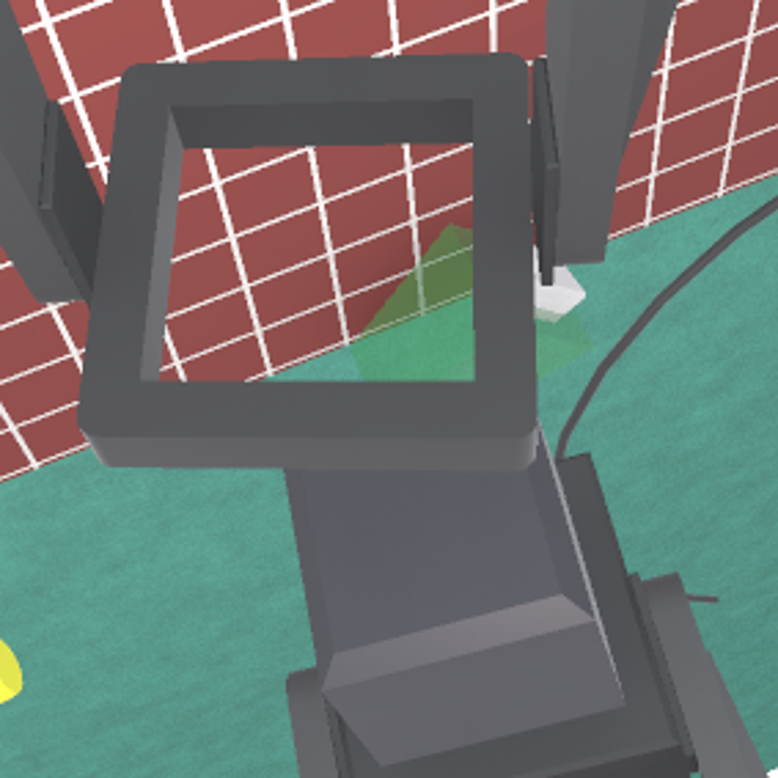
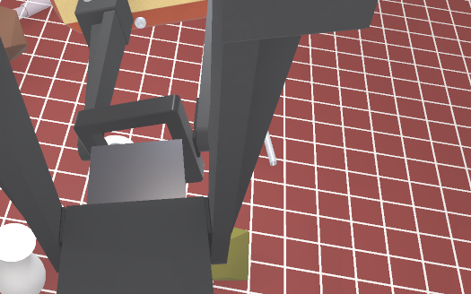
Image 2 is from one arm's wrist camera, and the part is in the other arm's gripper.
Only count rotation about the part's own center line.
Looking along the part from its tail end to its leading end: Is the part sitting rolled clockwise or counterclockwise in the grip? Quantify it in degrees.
4° clockwise
